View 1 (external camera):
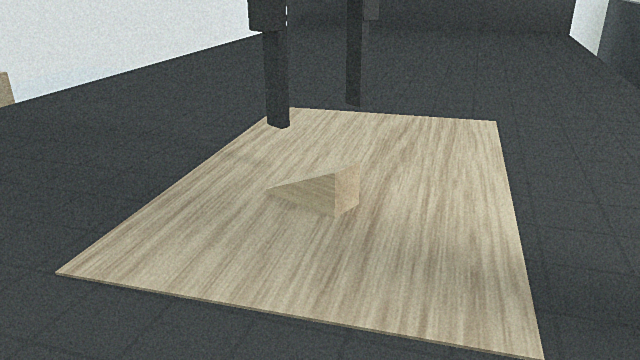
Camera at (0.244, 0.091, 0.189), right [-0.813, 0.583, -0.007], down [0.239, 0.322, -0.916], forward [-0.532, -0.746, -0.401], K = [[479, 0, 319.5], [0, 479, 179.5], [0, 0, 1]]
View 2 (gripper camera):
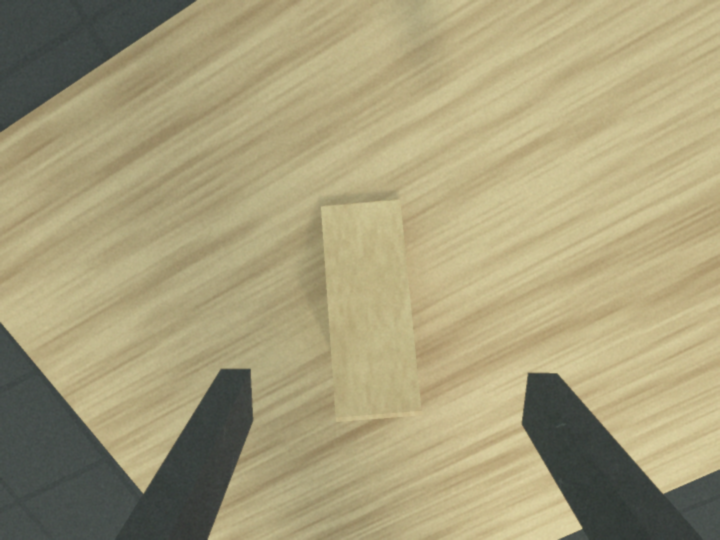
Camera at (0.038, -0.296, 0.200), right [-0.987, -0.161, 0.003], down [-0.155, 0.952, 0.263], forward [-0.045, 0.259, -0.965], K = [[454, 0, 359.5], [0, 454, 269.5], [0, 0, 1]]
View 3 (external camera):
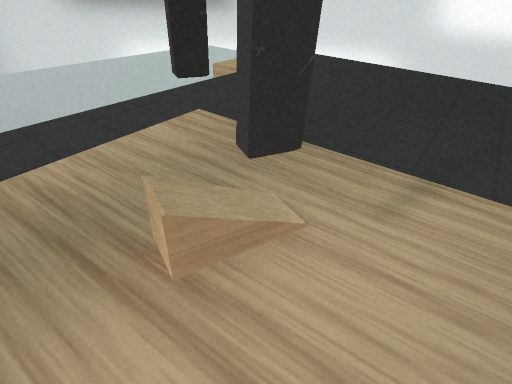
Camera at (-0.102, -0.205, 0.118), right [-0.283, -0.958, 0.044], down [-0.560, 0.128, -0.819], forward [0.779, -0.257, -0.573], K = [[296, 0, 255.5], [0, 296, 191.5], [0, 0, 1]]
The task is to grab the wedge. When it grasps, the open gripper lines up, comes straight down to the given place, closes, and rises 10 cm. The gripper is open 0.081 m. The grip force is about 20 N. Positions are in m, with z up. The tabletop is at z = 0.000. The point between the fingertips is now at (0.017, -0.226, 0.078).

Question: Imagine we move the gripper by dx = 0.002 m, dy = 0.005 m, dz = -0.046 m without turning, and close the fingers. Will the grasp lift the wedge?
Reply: No.

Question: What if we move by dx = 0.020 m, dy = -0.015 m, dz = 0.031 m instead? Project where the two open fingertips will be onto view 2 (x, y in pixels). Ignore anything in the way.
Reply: (138, 394) and (499, 398)

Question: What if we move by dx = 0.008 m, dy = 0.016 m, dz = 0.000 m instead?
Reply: (221, 435) and (484, 438)

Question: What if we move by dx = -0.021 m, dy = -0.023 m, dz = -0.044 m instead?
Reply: (340, 286) and (551, 289)

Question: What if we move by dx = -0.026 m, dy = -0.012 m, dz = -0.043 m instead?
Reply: (348, 315) and (557, 318)

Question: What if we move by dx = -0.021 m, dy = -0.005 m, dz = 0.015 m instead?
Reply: (322, 417) and (625, 421)

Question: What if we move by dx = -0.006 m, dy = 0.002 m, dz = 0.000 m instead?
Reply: (270, 400) and (539, 404)

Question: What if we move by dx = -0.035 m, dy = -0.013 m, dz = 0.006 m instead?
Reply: (375, 380) and (661, 383)
